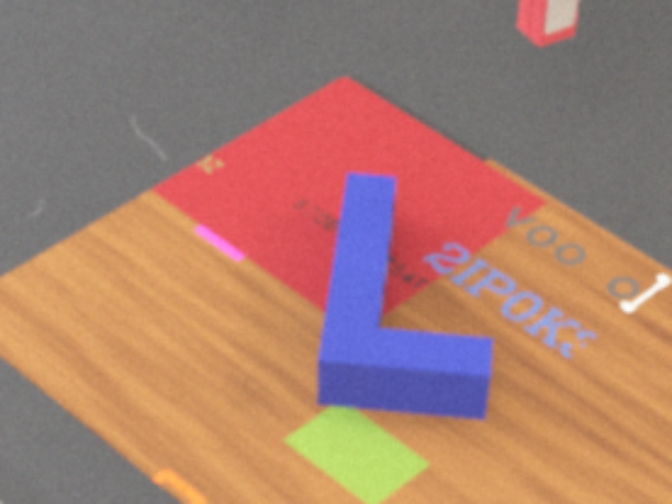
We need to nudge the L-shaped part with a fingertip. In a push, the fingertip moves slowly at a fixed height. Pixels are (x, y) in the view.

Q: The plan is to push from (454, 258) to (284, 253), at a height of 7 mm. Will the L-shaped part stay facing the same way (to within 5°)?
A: No
